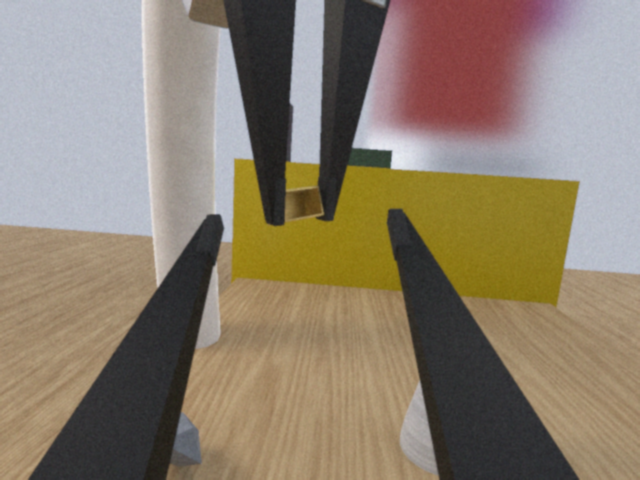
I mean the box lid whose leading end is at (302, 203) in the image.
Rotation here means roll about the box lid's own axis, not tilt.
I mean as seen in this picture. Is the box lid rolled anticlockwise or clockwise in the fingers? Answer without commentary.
Anticlockwise
